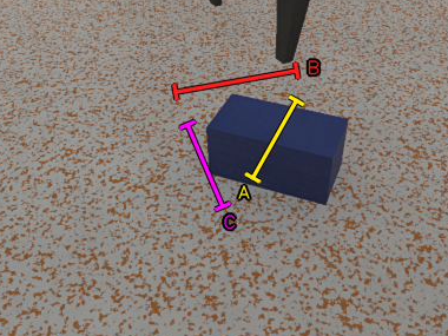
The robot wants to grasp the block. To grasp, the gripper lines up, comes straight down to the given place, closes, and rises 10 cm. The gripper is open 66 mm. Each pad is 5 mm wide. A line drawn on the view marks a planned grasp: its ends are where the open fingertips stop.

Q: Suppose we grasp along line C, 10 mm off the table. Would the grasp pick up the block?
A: No.
